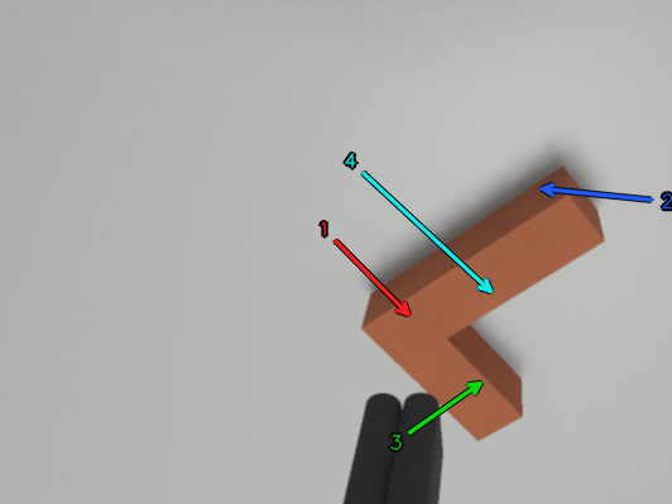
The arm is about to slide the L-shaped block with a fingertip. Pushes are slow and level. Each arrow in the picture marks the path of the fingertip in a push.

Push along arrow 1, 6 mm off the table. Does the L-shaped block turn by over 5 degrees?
Yes.
